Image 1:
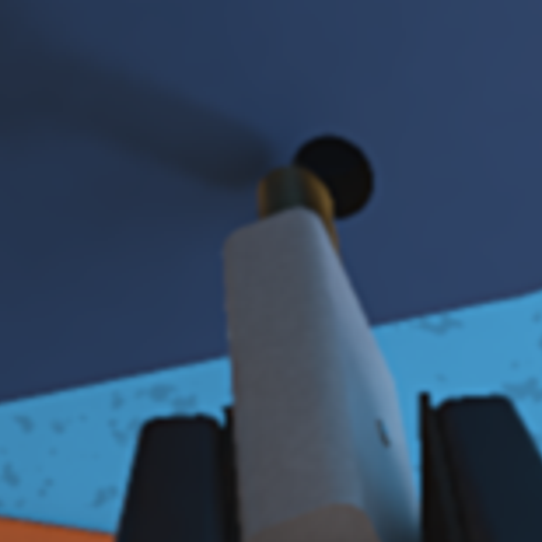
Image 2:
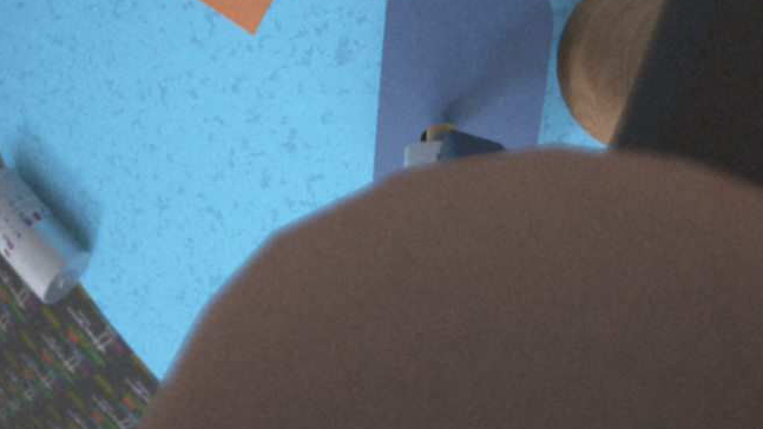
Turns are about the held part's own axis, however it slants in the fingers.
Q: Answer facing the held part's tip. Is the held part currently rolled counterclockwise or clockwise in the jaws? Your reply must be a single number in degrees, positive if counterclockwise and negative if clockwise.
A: -20
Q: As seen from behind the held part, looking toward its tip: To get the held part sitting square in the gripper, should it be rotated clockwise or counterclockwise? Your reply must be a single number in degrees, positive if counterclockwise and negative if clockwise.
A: -20
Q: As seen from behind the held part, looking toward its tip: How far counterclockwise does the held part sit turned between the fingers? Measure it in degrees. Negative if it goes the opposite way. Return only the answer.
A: 20
